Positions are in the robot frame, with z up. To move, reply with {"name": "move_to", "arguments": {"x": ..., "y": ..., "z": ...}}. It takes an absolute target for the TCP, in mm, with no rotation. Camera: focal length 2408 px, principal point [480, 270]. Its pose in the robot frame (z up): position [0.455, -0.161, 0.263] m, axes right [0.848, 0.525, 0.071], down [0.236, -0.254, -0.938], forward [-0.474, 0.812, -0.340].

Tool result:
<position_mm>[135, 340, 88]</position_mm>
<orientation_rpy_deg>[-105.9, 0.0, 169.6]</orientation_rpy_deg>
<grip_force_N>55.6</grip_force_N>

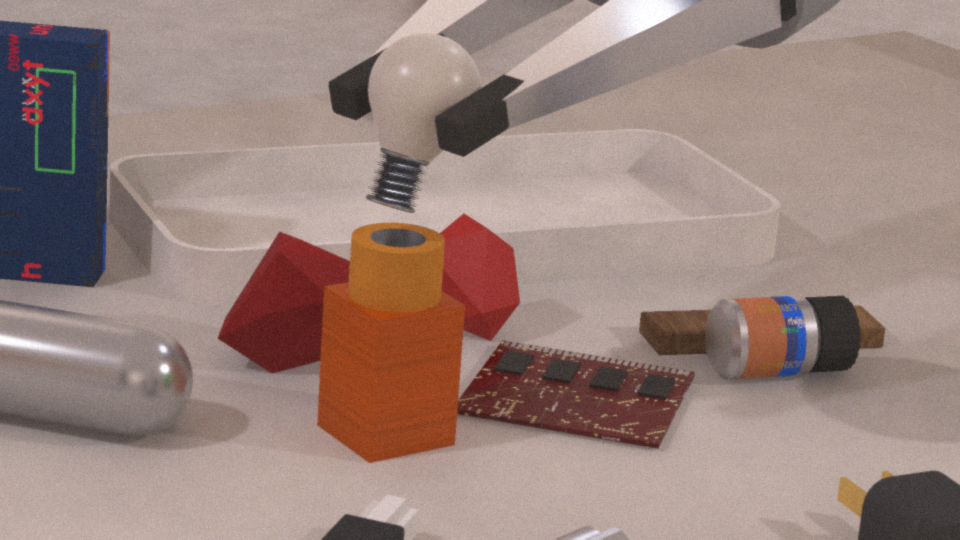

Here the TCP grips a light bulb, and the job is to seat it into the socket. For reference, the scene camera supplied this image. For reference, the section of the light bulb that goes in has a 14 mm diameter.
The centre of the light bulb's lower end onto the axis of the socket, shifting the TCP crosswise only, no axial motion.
{"name": "move_to", "arguments": {"x": 137, "y": 341, "z": 88}}
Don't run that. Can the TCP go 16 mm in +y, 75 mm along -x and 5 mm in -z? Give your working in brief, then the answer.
Now at [135, 340, 88]
Move by [-75, 16, -5]
x: 135 - 75 = 60
y: 340 + 16 = 356
z: 88 - 5 = 83
Final answer: {"name": "move_to", "arguments": {"x": 60, "y": 356, "z": 83}}
